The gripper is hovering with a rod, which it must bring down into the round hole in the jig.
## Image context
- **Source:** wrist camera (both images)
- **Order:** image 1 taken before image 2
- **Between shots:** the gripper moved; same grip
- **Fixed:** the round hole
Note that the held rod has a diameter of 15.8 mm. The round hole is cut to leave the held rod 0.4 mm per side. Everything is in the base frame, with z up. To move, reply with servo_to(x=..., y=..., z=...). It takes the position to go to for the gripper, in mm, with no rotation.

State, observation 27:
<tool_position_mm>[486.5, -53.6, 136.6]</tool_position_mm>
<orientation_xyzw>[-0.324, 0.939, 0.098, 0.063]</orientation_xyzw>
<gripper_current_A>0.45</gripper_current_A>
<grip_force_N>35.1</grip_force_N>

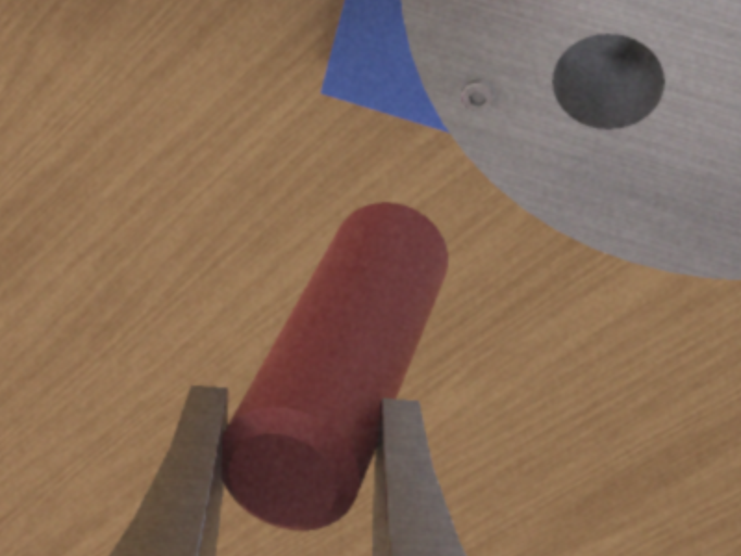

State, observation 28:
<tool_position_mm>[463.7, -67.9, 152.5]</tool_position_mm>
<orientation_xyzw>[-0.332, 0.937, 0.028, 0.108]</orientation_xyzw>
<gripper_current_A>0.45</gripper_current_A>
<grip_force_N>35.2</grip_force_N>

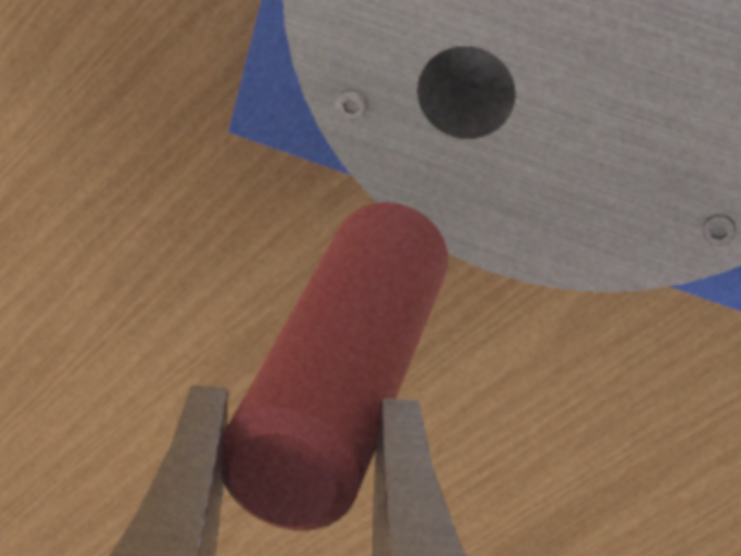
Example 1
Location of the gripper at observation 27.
[486.5, -53.6, 136.6]
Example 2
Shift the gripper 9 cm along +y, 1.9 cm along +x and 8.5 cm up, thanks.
servo_to(x=482.7, y=22.1, z=237.5)
